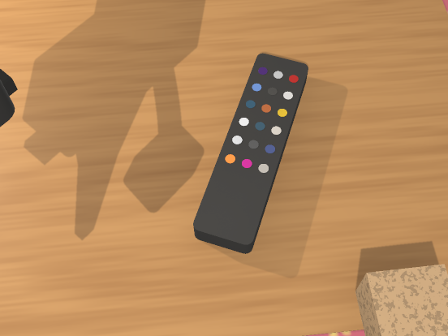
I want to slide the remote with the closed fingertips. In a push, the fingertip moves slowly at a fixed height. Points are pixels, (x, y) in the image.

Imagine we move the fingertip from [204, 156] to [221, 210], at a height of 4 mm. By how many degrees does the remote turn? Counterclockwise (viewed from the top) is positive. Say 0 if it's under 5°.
12
